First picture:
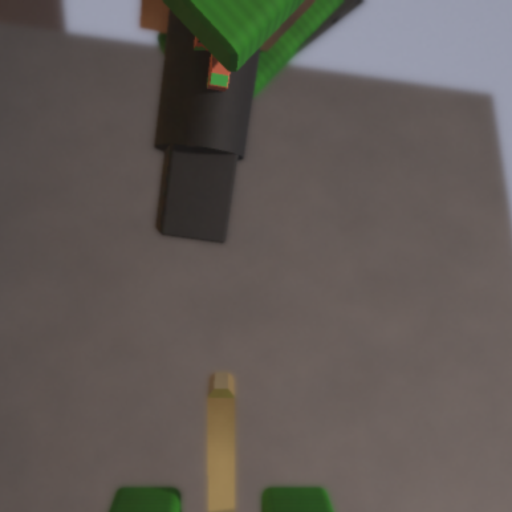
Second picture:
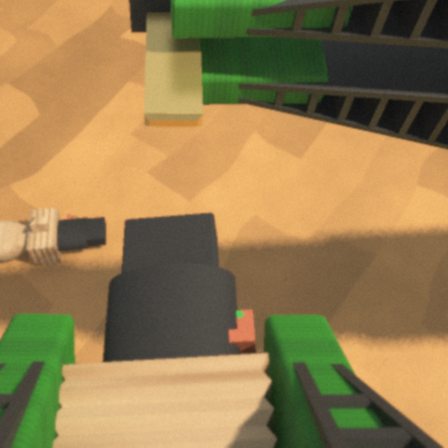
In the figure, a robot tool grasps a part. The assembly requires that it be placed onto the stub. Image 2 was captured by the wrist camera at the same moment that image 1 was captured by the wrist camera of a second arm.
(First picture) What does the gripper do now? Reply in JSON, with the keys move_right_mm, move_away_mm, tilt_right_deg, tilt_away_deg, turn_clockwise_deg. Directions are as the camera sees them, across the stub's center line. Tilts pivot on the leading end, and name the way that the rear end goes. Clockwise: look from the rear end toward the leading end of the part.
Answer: {"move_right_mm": 4.3, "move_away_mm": -0.3, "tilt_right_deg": -8, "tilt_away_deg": 0, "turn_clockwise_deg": 8}

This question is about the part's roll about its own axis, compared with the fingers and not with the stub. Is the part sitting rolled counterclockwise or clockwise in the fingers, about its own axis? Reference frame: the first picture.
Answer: Counterclockwise

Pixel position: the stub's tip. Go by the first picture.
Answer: (221, 379)

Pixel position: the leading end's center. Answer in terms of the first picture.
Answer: (187, 236)

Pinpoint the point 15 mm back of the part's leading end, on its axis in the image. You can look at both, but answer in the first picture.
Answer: (203, 114)

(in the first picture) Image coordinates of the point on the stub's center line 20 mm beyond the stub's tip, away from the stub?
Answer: (221, 226)

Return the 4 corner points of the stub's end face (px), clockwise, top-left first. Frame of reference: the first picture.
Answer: (214, 371), (227, 371), (228, 388), (214, 388)

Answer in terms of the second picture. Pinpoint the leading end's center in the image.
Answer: (172, 228)

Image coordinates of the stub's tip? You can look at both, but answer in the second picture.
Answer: (173, 123)

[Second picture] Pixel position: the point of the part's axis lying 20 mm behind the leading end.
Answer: (171, 340)

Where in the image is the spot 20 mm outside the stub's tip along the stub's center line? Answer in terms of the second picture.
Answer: (173, 223)

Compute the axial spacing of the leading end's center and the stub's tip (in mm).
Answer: 18.8

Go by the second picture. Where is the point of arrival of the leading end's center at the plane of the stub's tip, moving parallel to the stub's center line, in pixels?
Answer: (172, 137)

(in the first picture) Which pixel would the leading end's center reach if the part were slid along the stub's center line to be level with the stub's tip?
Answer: (188, 379)

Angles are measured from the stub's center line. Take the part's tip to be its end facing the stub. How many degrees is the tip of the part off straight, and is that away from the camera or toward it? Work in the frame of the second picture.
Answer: 8°, away from the camera

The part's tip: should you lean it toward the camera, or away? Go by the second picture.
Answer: toward
